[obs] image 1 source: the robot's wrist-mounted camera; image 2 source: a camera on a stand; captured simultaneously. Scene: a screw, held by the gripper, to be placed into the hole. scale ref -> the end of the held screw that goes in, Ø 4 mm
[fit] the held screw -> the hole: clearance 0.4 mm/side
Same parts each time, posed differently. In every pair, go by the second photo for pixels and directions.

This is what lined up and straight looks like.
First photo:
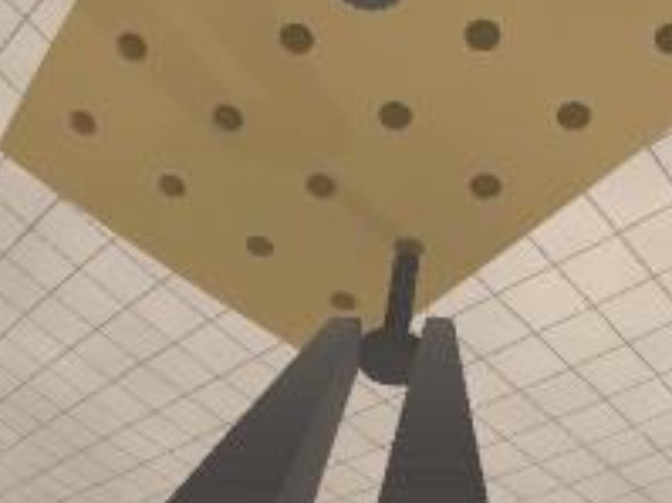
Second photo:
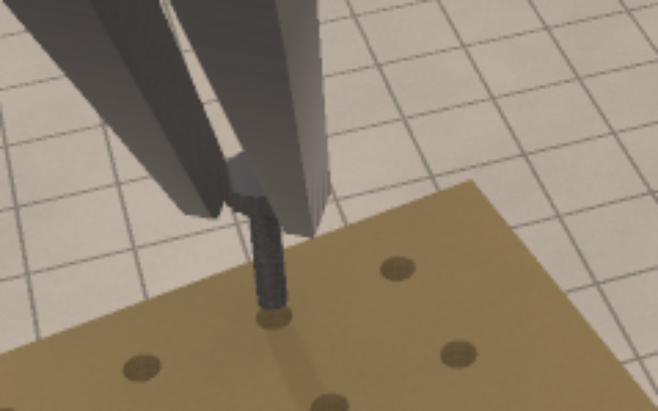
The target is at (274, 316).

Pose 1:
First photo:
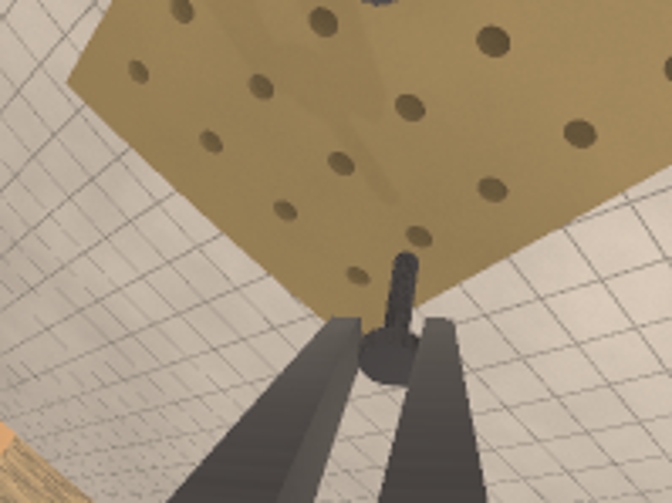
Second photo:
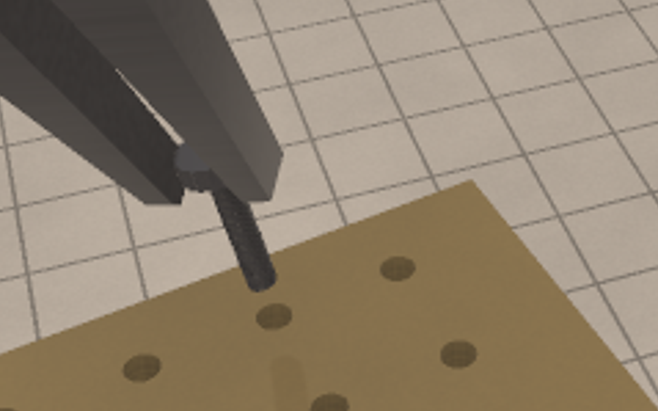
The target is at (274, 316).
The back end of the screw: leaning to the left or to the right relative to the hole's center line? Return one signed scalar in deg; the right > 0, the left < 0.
-13

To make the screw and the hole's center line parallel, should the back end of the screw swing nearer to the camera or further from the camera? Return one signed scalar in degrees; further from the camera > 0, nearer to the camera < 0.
-6

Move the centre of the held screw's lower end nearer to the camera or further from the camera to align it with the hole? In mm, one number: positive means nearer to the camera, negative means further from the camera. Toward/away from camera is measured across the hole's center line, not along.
-0.9

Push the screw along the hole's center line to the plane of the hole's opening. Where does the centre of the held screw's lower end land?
(267, 322)

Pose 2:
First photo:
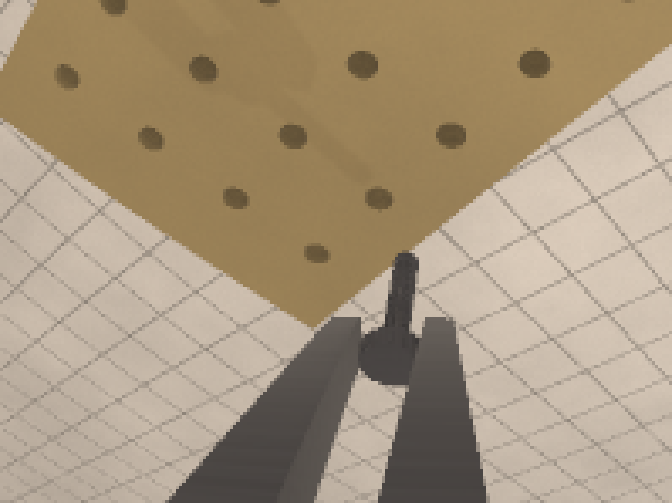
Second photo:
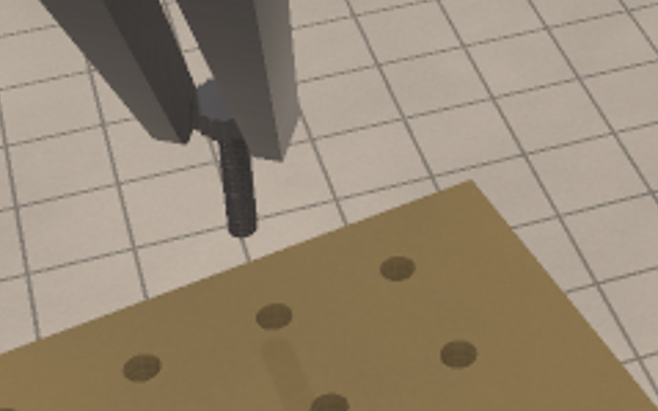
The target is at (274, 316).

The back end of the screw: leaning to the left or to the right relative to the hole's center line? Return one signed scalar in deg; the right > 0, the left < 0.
0

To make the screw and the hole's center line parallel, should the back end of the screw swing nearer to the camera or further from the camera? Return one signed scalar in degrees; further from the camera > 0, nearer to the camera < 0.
0

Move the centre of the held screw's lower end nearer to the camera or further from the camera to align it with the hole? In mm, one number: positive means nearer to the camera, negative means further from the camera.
+6.3

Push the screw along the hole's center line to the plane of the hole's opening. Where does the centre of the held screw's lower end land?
(249, 286)
